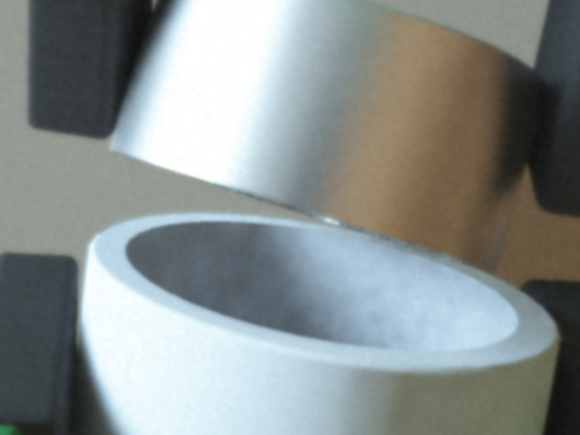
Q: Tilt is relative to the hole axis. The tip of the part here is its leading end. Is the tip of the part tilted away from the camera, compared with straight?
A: No
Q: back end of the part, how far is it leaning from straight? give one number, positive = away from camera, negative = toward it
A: +13°
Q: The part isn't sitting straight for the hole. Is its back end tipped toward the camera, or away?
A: Away
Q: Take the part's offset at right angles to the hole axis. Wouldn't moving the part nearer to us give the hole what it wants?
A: No
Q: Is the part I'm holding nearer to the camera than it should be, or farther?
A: It's nearer than it should be.
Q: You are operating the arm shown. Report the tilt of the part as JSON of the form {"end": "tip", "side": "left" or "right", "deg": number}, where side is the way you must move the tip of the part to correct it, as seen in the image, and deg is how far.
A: {"end": "tip", "side": "right", "deg": 8}
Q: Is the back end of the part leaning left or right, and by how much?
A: Right, 8°
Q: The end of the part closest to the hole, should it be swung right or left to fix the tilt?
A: It should be swung right.
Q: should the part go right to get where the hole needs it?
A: yes
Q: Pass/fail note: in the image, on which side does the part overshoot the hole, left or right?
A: Left
